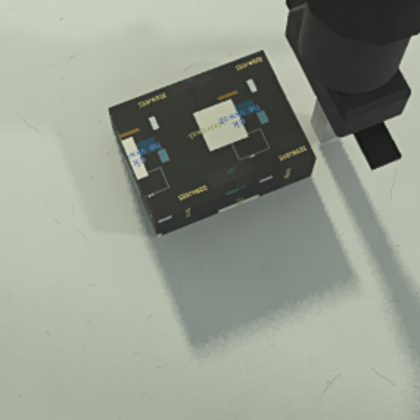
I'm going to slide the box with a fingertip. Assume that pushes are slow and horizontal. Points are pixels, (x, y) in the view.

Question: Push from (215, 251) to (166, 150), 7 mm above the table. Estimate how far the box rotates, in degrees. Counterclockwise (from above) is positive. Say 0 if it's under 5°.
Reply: -35
